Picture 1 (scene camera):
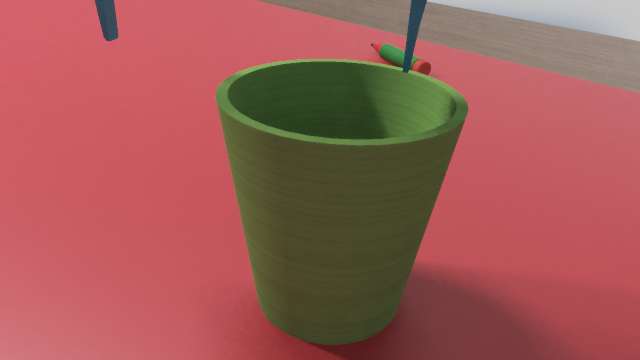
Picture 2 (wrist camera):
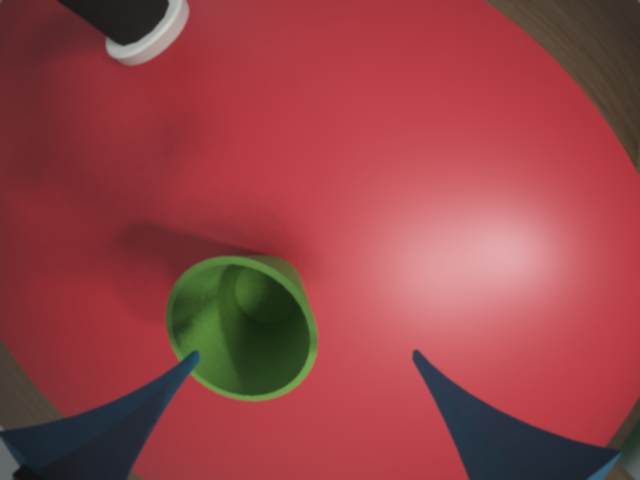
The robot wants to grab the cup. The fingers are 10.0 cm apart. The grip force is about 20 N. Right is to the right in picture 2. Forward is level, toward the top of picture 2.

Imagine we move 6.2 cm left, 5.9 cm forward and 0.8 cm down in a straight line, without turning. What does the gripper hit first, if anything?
Nothing
